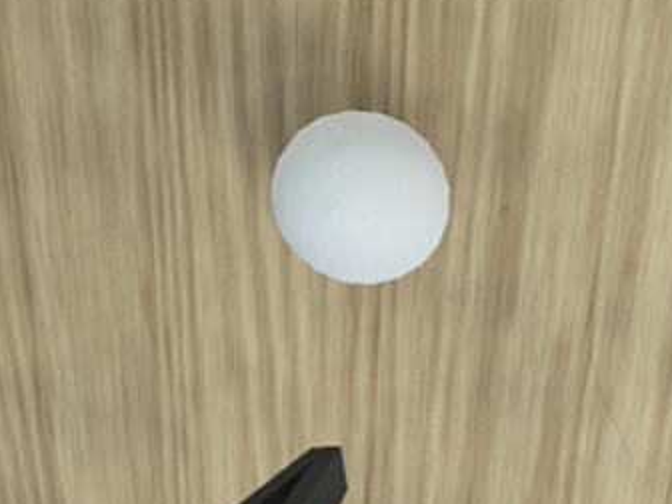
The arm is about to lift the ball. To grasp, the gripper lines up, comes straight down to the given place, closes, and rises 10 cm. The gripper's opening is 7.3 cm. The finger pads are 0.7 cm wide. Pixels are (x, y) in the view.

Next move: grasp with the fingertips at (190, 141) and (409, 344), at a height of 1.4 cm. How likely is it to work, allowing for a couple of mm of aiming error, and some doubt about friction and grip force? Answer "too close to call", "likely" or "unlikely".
unlikely
